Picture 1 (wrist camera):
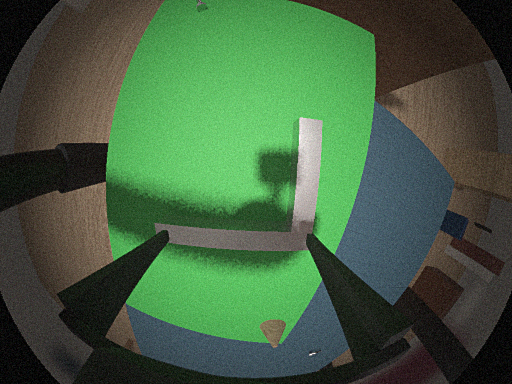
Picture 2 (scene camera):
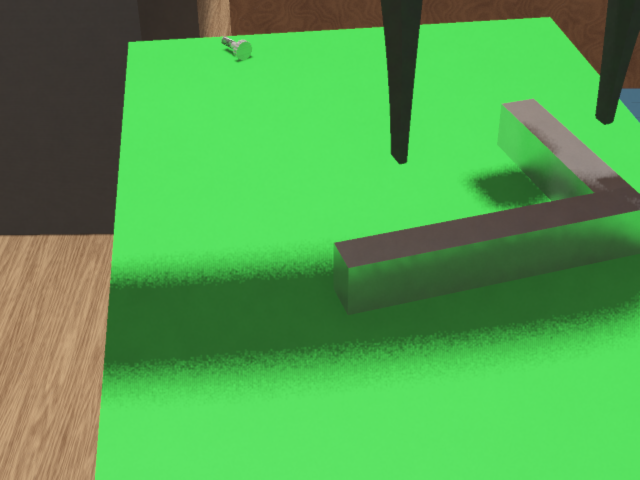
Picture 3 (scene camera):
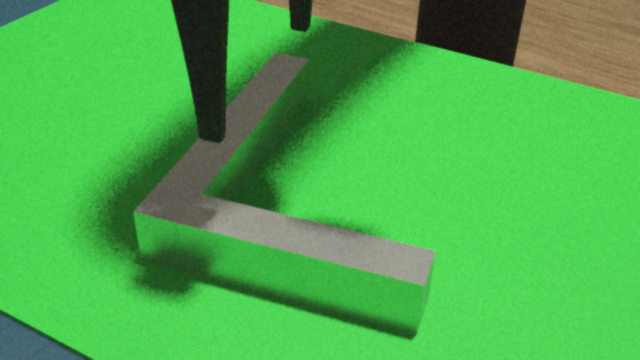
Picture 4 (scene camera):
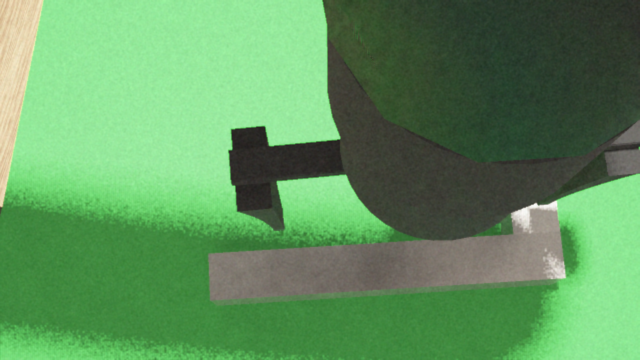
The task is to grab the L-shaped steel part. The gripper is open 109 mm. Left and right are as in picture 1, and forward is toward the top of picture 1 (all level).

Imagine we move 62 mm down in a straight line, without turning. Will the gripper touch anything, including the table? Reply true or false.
true
